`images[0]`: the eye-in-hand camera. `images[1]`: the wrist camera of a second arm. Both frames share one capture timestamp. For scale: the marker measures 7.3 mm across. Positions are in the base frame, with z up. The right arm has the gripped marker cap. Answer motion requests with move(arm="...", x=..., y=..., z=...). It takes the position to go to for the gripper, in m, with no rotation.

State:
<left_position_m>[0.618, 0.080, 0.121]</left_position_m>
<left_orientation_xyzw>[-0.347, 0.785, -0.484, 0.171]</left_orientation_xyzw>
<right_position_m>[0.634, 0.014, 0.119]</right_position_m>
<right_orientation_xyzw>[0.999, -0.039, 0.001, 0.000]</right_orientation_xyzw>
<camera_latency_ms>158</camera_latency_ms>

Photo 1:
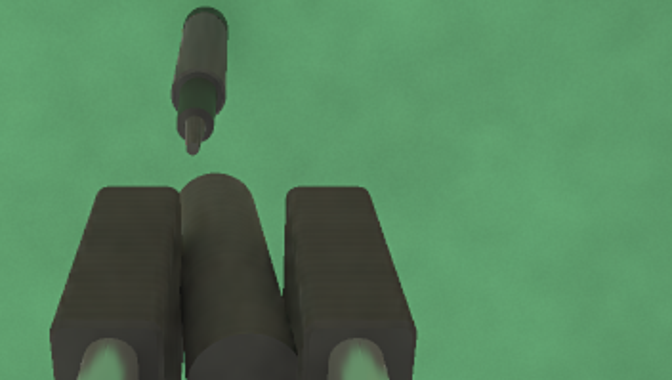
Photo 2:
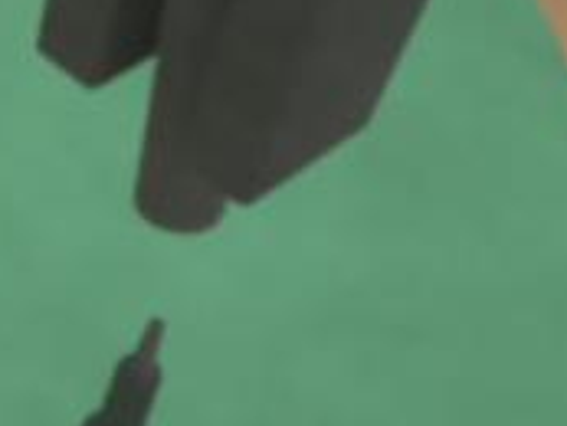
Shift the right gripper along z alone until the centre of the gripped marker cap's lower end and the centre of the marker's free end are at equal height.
move(arm="right", x=0.634, y=0.014, z=0.100)

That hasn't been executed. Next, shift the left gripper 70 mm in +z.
move(arm="left", x=0.618, y=0.080, z=0.191)

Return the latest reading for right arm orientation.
[0.999, -0.039, 0.001, 0.000]
